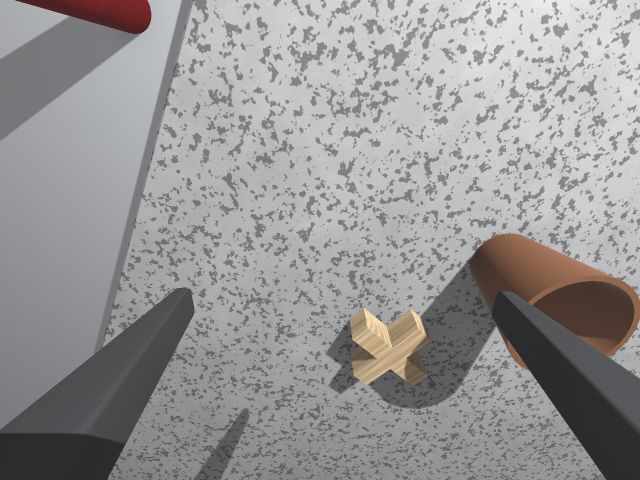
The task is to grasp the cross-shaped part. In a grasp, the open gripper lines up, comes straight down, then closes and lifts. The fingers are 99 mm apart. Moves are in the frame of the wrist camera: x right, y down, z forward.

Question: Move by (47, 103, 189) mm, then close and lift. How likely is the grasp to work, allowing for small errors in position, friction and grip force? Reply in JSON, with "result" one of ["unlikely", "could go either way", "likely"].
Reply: {"result": "unlikely"}

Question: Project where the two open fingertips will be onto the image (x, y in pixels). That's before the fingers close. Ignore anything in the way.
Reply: (326, 373) and (433, 374)

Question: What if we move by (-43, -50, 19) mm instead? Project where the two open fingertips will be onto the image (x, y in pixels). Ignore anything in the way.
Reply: (100, 161) and (356, 164)

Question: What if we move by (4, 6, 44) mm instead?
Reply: (238, 294) and (450, 296)

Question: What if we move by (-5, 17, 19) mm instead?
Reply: (198, 335) and (454, 337)

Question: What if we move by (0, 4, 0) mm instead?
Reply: (192, 311) and (494, 314)
